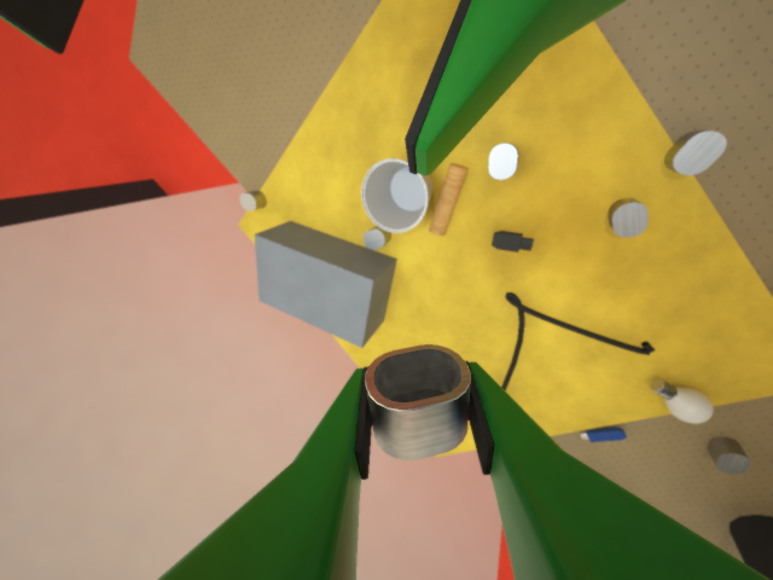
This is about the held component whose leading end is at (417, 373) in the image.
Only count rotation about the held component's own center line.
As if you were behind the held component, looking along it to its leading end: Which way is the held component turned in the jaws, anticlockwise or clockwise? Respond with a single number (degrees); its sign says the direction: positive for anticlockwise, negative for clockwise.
-12
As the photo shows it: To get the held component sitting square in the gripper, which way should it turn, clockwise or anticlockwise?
clockwise
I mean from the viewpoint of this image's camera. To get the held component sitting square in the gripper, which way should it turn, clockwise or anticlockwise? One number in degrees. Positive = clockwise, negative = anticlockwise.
12
